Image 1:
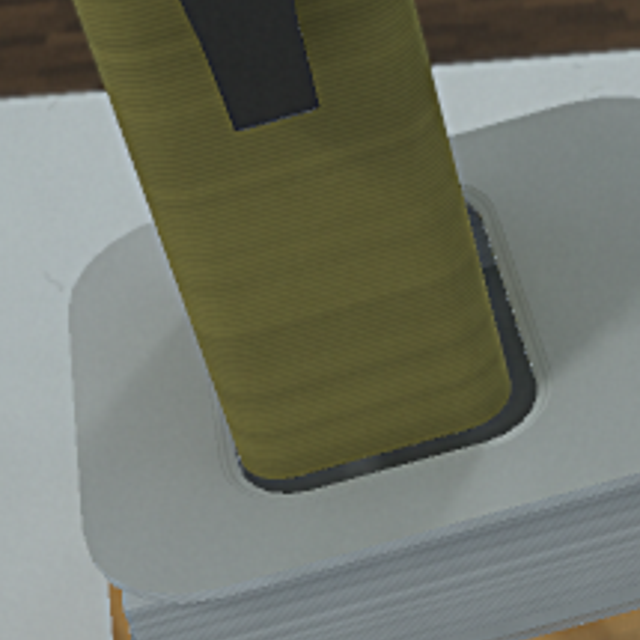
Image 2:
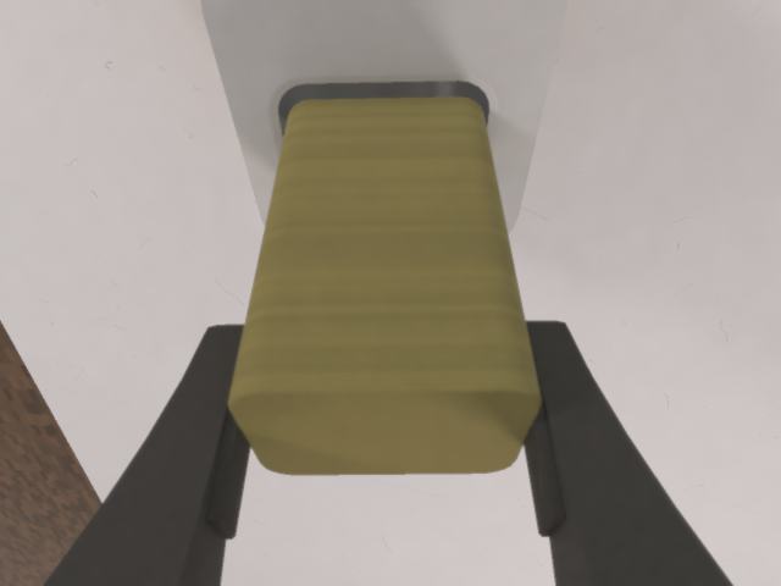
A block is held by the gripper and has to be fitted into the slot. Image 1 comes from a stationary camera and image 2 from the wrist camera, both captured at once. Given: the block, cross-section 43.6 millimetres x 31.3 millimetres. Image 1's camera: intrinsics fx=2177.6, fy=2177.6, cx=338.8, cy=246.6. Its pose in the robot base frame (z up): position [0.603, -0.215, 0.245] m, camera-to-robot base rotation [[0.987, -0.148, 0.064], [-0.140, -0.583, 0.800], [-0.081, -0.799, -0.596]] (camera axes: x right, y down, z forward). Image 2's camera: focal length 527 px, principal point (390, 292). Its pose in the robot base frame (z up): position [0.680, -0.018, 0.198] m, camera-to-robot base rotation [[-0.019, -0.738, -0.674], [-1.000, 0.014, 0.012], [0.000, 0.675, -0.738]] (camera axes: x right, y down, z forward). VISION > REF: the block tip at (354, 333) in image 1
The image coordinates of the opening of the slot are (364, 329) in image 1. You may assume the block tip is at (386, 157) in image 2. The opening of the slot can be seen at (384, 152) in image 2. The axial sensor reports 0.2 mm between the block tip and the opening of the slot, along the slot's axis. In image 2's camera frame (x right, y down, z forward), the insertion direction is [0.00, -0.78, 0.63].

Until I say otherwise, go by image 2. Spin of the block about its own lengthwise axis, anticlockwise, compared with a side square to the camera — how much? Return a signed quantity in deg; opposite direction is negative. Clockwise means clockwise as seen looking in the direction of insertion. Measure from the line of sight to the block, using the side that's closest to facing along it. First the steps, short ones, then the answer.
Across its tip, its midline runs from (297, 158) to (476, 155)
Square to the camera, that would run from (297, 157) to (476, 157)
So it's rolled about 1° anticlockwise
Final answer: 1
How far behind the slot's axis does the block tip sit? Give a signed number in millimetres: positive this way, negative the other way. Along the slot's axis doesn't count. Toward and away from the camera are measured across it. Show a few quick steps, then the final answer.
Image 2: tip at (386, 157), slot at (384, 152)
Image 1: tip at (354, 333), slot at (364, 329)
Let g be the gap along the axis, d the offset away from image 2's camera, and s the offset to the right in image 2
s ≈ 0.5 mm
In image 2 it looks 1.1 mm out along the axis: 0.59 g + 0.81 d = 1.1
In image 1 it looks -0.1 mm out along the axis: 0.78 g + 0.04 d - 0.63 s = -0.1
Solving: g = 0.2 mm, d = 1.2 mm
Final answer: 1.2
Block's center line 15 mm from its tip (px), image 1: (324, 235)
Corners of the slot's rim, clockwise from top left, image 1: (204, 252), (468, 178), (549, 419), (243, 503)
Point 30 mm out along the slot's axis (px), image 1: (302, 125)
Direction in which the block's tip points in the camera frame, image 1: [0.23, 0.77, 0.60]
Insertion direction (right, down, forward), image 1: [0.23, 0.77, 0.60]
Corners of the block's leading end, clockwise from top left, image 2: (286, 100), (484, 97), (470, 204), (306, 207)
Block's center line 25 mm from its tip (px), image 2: (386, 231)
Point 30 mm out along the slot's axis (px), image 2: (384, 244)
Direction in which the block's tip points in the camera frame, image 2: [0.00, -0.78, 0.63]
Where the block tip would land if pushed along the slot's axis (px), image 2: (386, 157)
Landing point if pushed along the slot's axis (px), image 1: (354, 334)
